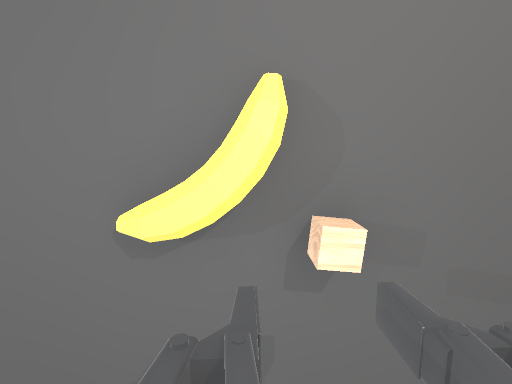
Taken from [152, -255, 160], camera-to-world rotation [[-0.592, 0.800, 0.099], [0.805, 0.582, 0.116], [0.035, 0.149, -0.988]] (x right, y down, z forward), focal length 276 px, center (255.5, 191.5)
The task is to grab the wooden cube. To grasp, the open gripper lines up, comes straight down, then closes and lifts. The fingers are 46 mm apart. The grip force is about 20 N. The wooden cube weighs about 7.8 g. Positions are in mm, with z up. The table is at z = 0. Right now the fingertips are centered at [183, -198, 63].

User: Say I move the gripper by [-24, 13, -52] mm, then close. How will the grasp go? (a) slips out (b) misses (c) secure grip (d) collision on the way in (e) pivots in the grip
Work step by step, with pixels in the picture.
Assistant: Open fingertips: [297, 235] and [377, 233]
Their height above the table: 10 mm
Way in: clear.
The fingers overlap it by 13 mm from their tips.
Width at the pads: 24 mm
Once gripped, the pads press on it head-on.
Weight: about 7.8 g
Center of mass: [334, 242], 6 mm horizontally from the middle of where it's gripped
The pads can hold that.
Answer: c

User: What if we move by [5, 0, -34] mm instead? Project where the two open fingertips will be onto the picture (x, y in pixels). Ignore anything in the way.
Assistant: [248, 277] and [338, 274]

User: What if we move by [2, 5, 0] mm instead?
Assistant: [263, 316] and [381, 312]

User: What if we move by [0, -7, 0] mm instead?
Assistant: [242, 296] and [362, 292]

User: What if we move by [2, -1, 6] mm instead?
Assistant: [251, 318] and [377, 314]
